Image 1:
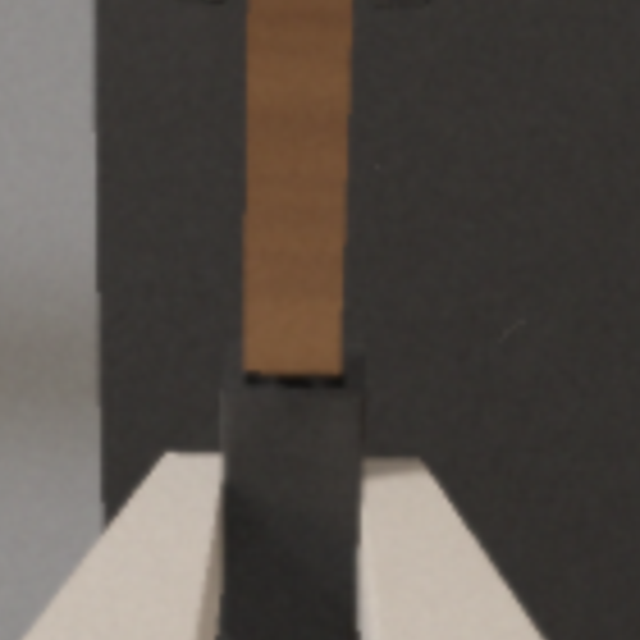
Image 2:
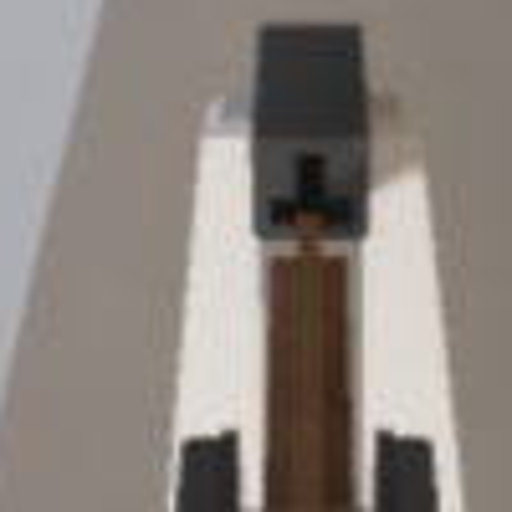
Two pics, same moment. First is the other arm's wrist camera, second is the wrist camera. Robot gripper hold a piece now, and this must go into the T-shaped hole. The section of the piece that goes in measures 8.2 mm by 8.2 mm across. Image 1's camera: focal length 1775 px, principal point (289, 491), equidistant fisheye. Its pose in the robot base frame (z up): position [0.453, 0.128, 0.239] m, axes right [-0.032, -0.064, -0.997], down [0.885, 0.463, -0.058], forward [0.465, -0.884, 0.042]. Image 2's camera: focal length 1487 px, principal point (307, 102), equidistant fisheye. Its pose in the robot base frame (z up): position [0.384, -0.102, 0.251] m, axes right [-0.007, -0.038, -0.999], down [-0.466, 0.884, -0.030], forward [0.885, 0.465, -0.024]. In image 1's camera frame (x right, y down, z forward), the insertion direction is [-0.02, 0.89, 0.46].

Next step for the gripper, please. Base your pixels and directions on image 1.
Swing the piece's rear end 2.6 deg to the far side, pivoting on its leading end. Shift the piece 4.8 mm to the far side. Then slide it straight in.
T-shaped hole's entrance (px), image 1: (295, 367)
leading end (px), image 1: (292, 351)
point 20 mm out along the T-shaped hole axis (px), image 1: (301, 158)
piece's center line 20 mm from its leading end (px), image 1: (297, 136)
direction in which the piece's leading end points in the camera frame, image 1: [-0.02, 0.86, 0.50]
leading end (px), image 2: (308, 247)
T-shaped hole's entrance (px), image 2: (311, 190)
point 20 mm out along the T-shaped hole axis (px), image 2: (311, 299)
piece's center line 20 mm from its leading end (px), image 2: (308, 370)
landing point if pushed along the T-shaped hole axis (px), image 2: (308, 228)
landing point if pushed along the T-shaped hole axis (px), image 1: (291, 389)
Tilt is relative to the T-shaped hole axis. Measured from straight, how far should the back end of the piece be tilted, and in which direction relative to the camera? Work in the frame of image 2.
2.6°, toward the camera
